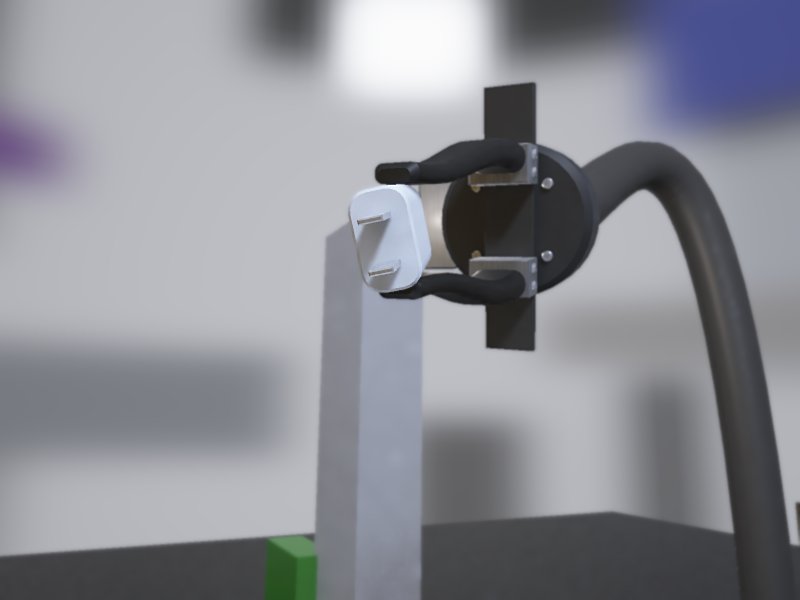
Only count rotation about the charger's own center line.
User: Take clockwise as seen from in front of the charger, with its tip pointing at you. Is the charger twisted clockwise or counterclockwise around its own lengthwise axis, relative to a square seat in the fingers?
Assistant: counterclockwise

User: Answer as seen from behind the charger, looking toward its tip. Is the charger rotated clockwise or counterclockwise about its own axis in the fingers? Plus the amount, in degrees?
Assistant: 10° clockwise
